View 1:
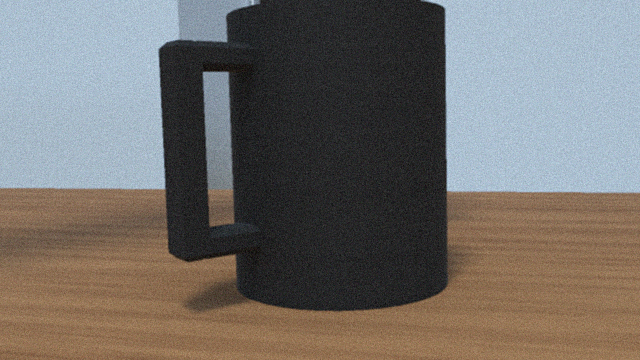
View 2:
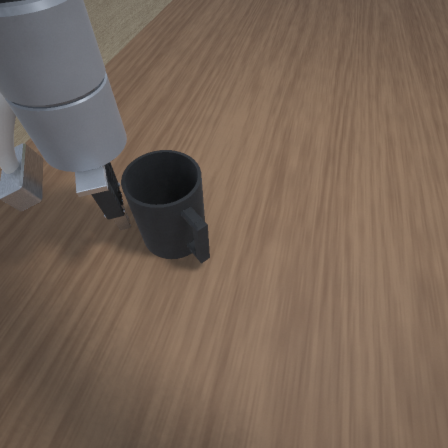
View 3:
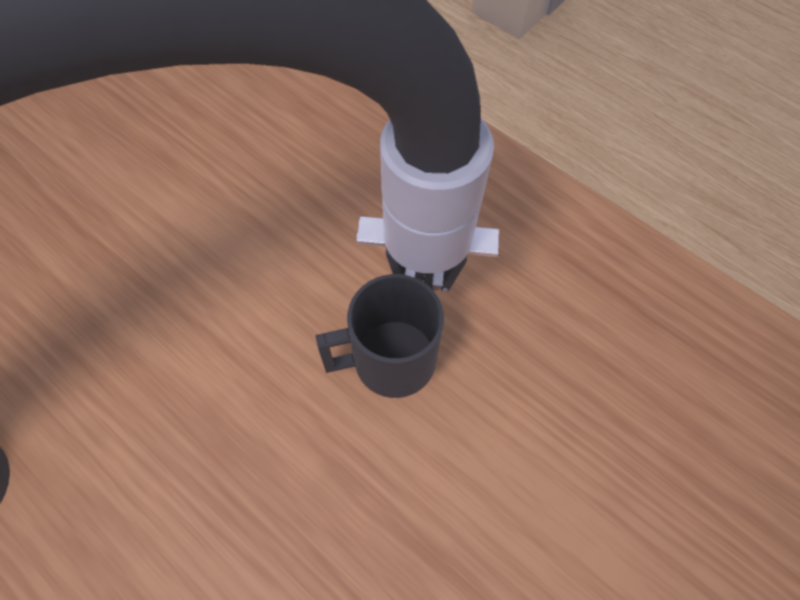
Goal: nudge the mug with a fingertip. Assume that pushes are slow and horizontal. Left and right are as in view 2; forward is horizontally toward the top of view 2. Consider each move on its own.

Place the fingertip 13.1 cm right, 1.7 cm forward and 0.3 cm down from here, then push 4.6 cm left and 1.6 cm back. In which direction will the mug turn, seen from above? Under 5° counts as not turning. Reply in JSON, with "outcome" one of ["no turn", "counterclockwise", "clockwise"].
{"outcome": "no turn"}

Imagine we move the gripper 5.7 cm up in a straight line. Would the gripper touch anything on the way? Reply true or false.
false

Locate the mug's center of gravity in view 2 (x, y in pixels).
[172, 214]

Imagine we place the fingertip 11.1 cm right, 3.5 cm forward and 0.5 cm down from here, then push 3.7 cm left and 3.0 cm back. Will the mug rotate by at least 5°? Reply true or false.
false
